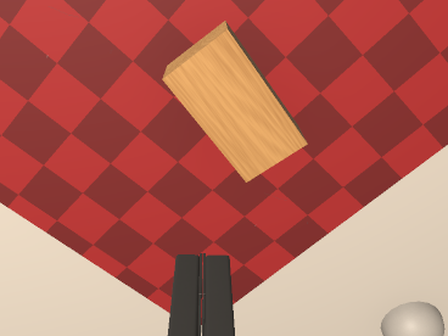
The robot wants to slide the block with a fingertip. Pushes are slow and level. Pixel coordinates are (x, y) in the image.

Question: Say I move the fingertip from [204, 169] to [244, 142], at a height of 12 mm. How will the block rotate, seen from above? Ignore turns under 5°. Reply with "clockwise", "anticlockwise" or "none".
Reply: anticlockwise
